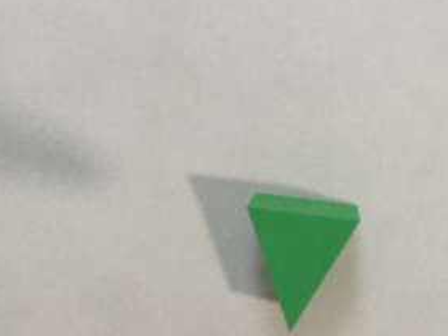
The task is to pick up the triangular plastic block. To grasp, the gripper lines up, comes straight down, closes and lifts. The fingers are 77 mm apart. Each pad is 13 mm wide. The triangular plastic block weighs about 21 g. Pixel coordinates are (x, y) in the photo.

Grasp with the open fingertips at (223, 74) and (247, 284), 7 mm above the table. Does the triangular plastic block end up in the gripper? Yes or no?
No
